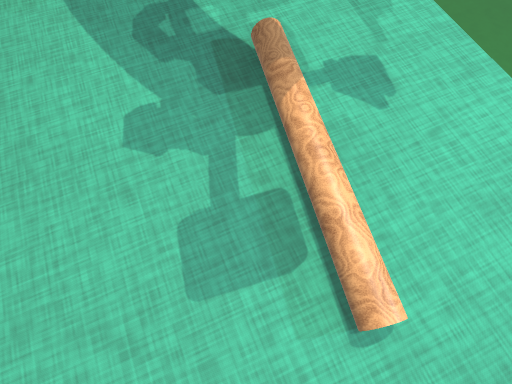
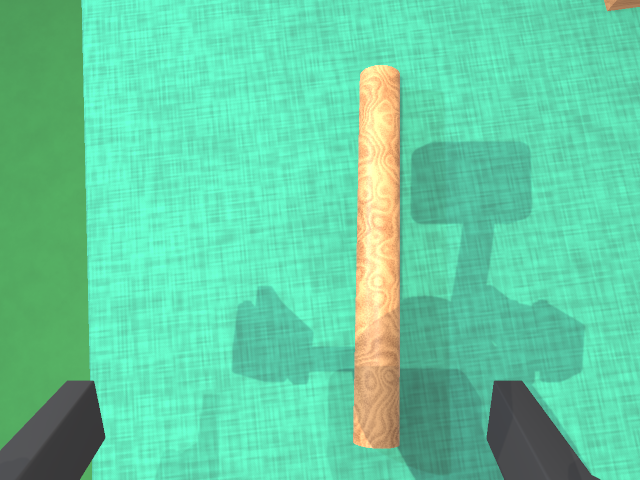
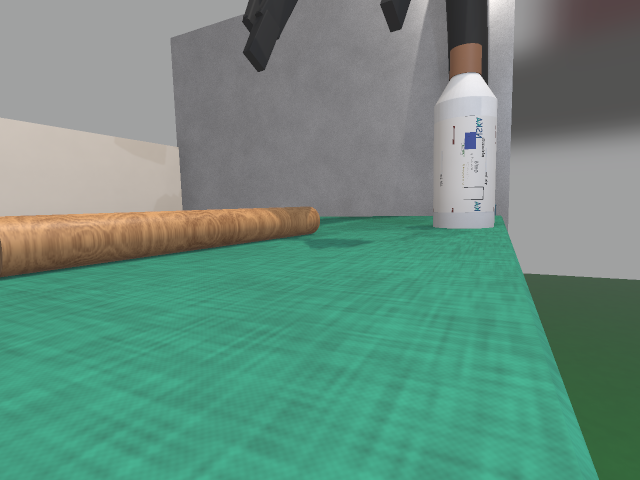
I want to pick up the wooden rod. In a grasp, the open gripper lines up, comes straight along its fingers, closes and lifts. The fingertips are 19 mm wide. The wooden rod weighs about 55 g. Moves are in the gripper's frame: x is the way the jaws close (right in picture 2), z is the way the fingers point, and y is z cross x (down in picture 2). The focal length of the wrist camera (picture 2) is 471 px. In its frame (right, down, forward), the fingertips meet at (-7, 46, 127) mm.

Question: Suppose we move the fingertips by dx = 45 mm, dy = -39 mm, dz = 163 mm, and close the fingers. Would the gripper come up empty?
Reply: No
